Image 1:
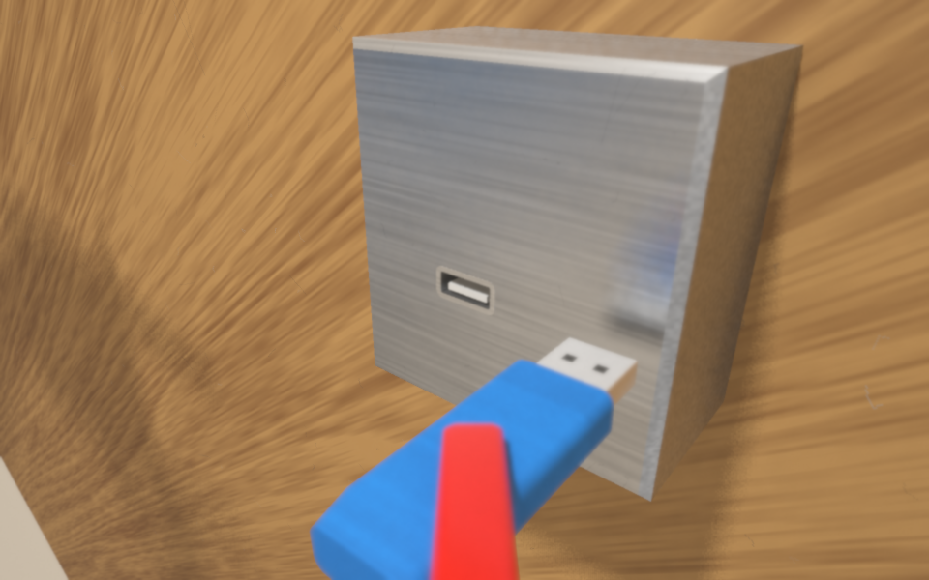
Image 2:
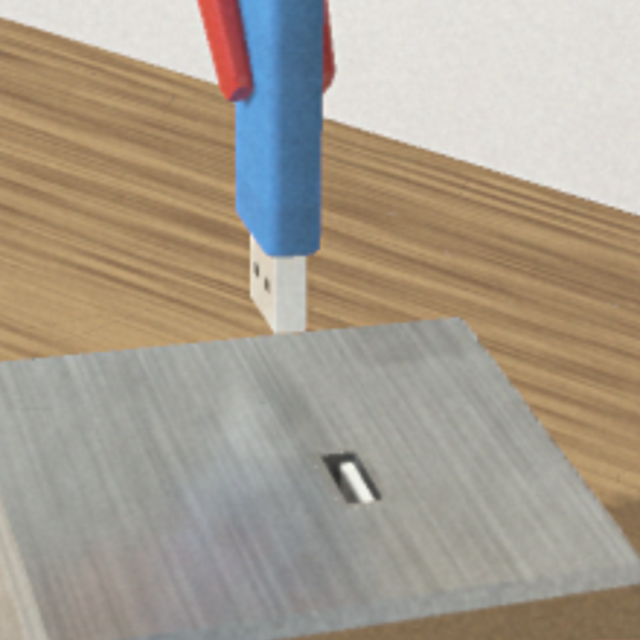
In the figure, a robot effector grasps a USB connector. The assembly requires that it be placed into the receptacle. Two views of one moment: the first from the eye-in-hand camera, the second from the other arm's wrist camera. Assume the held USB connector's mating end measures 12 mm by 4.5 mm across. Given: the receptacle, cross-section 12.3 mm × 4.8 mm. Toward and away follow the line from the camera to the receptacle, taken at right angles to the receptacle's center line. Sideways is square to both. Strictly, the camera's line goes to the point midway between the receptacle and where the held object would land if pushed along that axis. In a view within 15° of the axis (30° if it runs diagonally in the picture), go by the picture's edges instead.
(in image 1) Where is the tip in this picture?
(601,360)
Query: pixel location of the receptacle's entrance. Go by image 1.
(464,290)
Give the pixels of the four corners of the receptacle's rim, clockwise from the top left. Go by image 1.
(440,270), (490,287), (489,310), (441,292)
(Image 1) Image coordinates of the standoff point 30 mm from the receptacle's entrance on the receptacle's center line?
(349,353)
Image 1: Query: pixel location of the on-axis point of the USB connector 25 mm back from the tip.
(511,440)
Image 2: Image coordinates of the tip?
(277,313)
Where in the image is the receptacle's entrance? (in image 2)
(351,477)
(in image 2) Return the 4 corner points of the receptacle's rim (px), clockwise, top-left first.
(319,455), (355,451), (384,499), (347,504)
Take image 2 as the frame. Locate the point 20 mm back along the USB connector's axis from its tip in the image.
(277,175)
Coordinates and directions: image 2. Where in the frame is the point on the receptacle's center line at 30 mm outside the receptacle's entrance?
(356,261)
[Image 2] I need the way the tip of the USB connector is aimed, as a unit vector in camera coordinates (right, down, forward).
[-0.10, 0.80, 0.59]
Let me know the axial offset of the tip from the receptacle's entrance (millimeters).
7
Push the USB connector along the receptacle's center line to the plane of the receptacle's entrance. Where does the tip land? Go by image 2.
(277,358)
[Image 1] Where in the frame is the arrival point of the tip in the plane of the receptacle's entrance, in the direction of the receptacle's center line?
(621,342)
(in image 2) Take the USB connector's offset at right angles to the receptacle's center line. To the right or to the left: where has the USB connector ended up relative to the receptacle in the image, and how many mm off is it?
To the left, 10 mm
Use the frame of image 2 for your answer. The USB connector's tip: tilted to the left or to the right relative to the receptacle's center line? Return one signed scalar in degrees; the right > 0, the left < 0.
-0.1
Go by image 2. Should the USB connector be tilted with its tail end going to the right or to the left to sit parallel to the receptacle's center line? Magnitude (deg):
0.1° left
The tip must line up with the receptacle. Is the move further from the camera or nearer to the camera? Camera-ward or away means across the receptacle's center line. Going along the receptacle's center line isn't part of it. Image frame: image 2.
nearer
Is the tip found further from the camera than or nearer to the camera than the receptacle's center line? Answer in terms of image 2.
further
